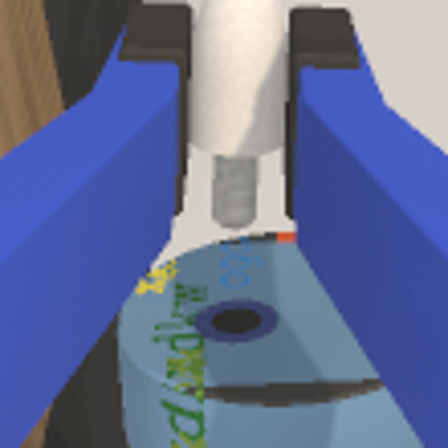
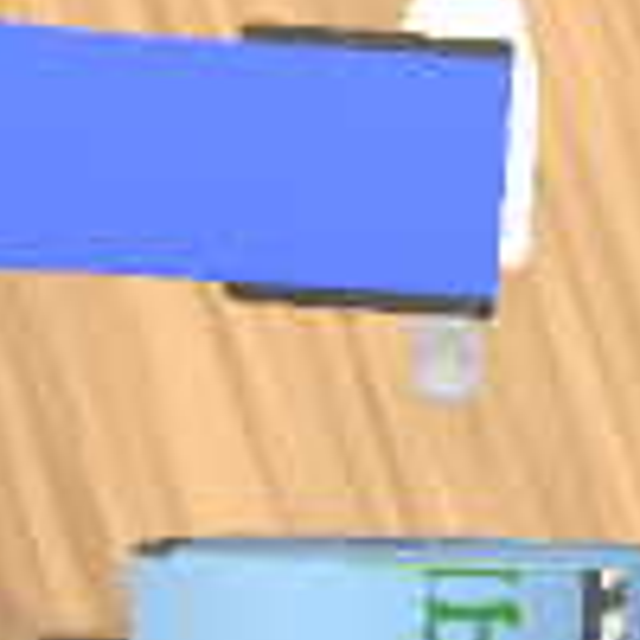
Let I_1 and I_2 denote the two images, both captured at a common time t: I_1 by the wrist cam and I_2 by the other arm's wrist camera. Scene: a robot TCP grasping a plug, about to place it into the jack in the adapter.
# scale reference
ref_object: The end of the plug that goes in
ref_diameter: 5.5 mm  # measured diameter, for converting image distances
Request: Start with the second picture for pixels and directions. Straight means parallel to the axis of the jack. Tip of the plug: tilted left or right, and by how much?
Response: Left by 3°
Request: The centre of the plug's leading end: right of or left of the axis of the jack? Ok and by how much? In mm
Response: Right, 4.7 mm
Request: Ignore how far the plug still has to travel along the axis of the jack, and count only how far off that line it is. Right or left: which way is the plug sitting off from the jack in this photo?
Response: right
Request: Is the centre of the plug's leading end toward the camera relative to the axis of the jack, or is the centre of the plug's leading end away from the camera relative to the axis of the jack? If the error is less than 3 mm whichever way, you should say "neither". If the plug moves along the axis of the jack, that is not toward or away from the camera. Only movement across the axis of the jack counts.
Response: neither
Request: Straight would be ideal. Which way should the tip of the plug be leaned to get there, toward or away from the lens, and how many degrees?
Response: Toward the lens, 5°
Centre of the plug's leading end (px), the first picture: [233, 223]
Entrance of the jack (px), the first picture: [236, 321]
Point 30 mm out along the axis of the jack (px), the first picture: [222, 94]
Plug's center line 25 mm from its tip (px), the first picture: [240, 29]
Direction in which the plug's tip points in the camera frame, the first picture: [-0.03, 0.96, 0.27]
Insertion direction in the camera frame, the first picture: [0.05, 0.95, 0.32]
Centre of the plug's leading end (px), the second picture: [439, 402]
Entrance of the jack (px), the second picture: [376, 542]
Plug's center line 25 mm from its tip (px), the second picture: [462, 75]
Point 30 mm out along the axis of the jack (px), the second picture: [382, 154]
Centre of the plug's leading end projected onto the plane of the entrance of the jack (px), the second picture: [437, 543]
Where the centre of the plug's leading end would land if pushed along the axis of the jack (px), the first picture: [238, 301]
